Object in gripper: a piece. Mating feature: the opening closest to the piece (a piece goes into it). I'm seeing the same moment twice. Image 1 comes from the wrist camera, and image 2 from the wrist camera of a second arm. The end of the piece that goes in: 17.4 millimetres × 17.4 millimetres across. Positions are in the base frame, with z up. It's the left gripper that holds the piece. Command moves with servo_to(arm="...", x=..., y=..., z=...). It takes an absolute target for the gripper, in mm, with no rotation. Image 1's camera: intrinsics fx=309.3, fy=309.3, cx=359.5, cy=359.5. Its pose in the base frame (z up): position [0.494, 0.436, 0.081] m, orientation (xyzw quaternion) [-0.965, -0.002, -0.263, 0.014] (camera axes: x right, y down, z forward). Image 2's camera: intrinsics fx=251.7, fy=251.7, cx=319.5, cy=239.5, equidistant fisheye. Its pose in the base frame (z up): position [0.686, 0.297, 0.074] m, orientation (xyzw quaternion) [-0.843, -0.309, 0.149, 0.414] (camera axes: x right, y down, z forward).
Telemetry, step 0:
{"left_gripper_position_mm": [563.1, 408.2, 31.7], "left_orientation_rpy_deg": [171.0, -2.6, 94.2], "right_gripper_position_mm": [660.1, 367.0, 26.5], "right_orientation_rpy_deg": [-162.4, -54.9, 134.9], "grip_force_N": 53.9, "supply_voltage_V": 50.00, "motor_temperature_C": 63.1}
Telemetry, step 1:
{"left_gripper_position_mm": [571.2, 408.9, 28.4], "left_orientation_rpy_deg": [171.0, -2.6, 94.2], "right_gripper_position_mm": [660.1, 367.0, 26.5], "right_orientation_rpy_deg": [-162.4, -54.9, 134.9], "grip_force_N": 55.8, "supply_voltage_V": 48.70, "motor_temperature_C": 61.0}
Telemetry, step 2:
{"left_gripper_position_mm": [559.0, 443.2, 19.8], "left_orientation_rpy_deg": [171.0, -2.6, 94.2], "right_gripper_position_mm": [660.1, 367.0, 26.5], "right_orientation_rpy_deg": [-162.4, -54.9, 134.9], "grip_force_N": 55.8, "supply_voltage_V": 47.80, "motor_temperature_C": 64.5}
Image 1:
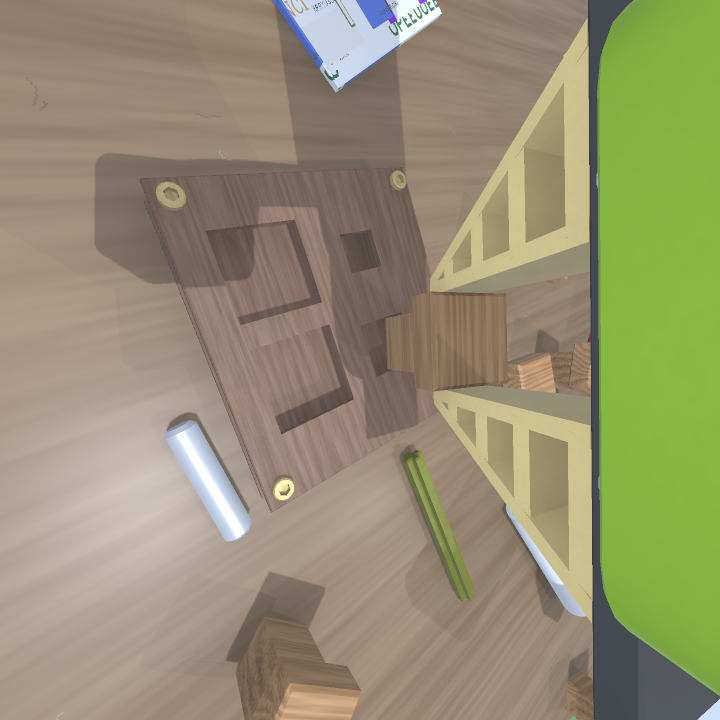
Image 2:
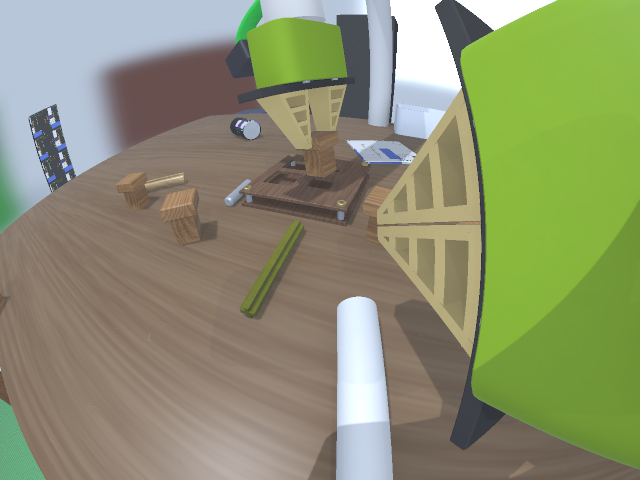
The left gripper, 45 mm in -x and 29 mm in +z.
servo_to(arm="left", x=514.0, y=443.2, z=48.8)
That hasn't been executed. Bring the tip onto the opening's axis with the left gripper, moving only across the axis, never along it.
servo_to(arm="left", x=557.9, y=443.7, z=19.8)
